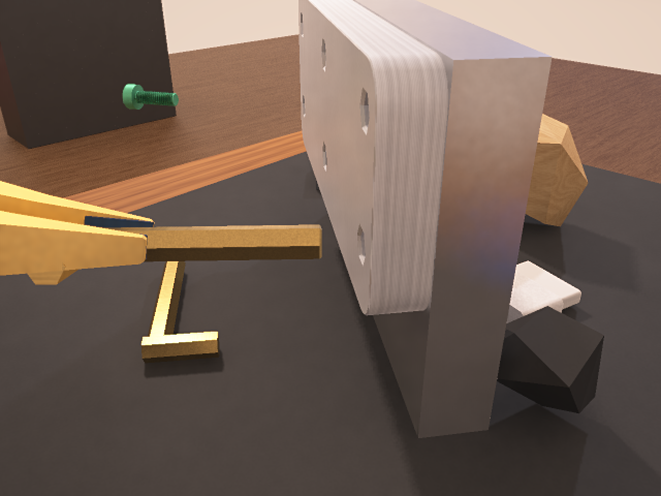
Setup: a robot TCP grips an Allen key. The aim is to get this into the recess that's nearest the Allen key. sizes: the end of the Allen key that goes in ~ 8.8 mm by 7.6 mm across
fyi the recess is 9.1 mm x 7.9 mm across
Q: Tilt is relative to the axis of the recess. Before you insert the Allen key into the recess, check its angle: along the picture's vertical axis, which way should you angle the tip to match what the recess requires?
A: Up

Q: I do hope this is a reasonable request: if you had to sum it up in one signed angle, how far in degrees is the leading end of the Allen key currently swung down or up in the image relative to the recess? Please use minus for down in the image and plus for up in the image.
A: -3°

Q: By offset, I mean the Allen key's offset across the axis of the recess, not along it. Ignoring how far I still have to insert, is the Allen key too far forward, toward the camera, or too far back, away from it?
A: It's too far forward.

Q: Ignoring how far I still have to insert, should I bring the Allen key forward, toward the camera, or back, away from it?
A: I should bring it back.

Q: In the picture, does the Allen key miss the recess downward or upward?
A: It misses upward in the picture.

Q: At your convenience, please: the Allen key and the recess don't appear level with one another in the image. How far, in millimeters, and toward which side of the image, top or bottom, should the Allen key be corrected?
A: Toward the bottom, 1.5 mm

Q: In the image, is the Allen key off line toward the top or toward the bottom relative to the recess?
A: Toward the top

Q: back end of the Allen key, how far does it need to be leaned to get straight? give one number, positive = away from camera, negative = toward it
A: -6°

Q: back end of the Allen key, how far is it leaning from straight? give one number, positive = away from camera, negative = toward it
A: +6°

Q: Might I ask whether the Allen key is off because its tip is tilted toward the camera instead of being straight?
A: Yes
